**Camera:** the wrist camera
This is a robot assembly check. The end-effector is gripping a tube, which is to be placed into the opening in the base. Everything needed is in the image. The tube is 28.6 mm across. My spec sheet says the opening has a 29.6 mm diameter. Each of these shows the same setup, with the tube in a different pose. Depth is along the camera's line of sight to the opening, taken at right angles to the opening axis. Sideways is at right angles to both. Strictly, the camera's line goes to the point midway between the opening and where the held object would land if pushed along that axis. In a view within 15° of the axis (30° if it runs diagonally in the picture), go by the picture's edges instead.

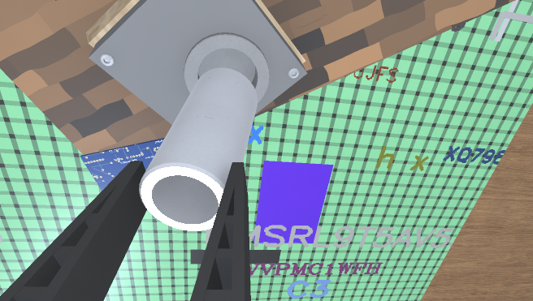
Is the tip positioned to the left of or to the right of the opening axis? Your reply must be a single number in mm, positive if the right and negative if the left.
-2.4

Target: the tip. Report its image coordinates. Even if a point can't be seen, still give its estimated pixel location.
(226, 98)

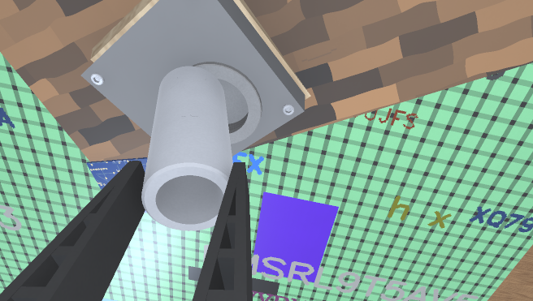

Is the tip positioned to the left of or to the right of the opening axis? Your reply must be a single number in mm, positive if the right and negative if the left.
-11.6

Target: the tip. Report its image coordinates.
(192, 96)

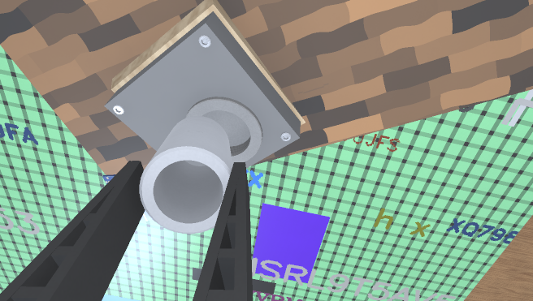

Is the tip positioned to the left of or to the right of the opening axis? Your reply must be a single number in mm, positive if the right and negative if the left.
-9.2

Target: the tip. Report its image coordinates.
(199, 145)

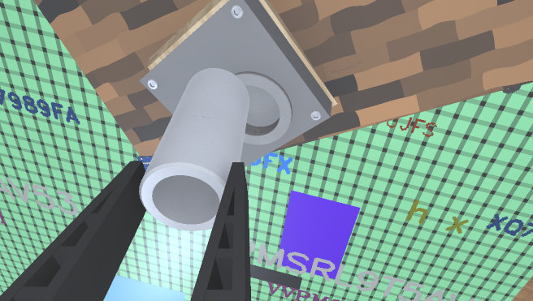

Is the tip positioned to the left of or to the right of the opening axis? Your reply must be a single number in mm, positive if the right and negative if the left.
-17.4

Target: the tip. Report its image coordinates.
(218, 98)
